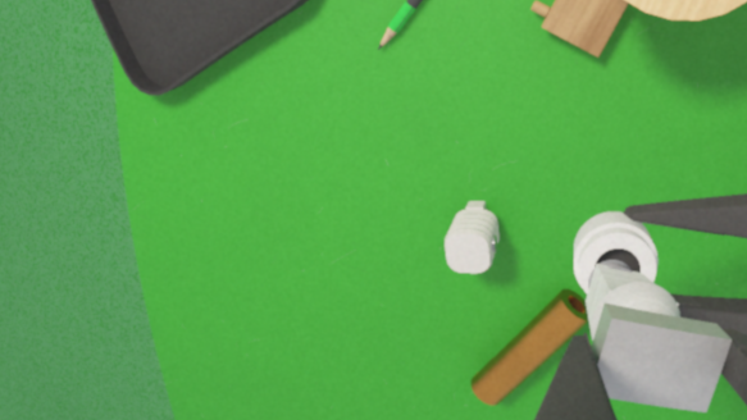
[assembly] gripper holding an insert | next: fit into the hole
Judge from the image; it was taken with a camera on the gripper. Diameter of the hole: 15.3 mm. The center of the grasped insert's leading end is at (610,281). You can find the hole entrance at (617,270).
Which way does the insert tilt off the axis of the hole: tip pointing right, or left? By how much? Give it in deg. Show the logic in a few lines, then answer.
Tip at (610,281)
50 mm back along its center line: (644,338)
If it were straight, that would be at (622,351)
The difference has a component of 23.1 px right
At about 4.2 px/mm, that's 23.1 / 4.2 = 5.5 mm
Its back end leans asin(5.5 / 50) = 6° that way, so its tip points left
So: left, 6°
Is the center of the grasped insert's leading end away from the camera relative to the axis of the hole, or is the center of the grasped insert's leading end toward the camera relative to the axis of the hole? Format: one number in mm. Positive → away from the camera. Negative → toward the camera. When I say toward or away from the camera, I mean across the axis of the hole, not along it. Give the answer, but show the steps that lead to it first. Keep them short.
Tip at (610,281), hole at (617,270)
Gap along the axis ≈ 6.8 mm
Pushed straight in, it lands at (609,274)
Its miss has a component of 2.8 px away from the camera
Scale that way ≈ 2.86 px/mm
Offset = 2.8 / 2.86 = 1.0 mm
So: 1.0
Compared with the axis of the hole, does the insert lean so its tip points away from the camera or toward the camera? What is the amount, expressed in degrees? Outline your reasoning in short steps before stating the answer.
Tip at (610,281)
50 mm back along its center line: (644,338)
If it were straight, that would be at (622,351)
The difference has a component of 7.5 px toward the camera
At about 3.67 px/mm, that's 7.5 / 3.67 = 2.0 mm
Its back end leans asin(2.0 / 50) = 2° that way, so its tip points away from the camera
So: away, 2°
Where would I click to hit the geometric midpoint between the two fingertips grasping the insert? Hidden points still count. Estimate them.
(652,349)
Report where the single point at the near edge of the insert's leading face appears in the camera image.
(606,261)
